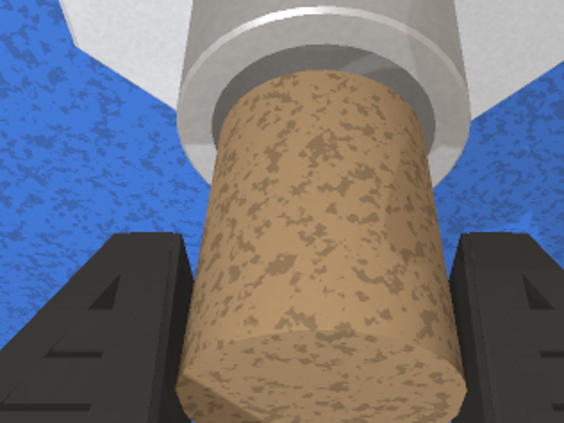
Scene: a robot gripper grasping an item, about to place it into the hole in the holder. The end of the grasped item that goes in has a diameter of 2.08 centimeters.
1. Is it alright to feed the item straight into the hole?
Yes. It's lined up and straight, so guide it straight in.
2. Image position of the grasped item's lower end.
[322, 151]
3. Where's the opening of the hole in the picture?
[323, 136]
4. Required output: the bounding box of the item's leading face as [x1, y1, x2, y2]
[220, 70, 424, 216]
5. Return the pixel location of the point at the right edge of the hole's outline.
[434, 136]
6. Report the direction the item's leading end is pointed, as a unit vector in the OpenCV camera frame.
[0.00, -0.84, 0.54]
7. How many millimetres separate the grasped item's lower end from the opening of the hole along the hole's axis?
2 mm
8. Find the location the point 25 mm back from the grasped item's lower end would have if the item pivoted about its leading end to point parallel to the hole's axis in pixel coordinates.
[322, 387]
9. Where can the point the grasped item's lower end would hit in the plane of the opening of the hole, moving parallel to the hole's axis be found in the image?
[322, 137]
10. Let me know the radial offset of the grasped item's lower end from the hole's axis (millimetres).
0 mm
